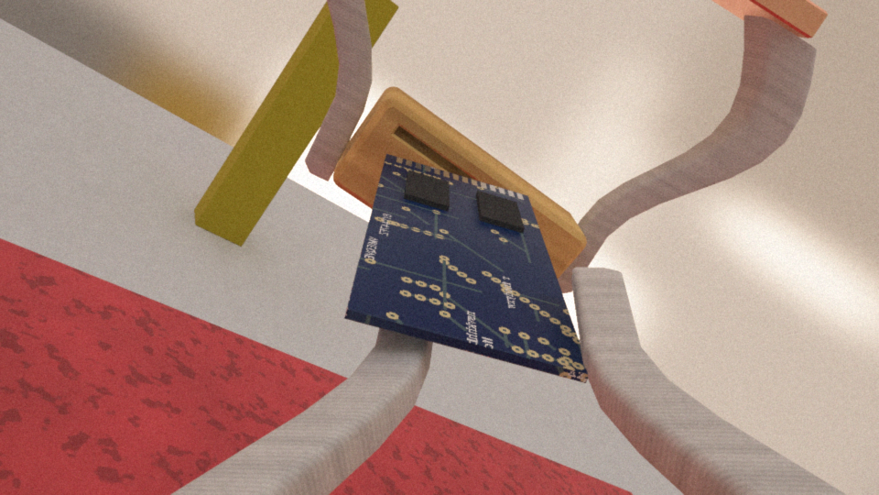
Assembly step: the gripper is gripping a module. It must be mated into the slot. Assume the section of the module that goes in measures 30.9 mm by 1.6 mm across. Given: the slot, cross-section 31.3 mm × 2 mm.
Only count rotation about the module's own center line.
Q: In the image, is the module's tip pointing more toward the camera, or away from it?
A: Away
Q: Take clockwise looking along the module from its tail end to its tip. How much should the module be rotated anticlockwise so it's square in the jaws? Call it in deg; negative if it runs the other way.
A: 20
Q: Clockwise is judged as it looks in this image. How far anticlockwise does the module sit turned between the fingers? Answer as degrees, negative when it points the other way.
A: -20
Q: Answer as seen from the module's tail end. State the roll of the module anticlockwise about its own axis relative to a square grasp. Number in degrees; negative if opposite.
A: -20
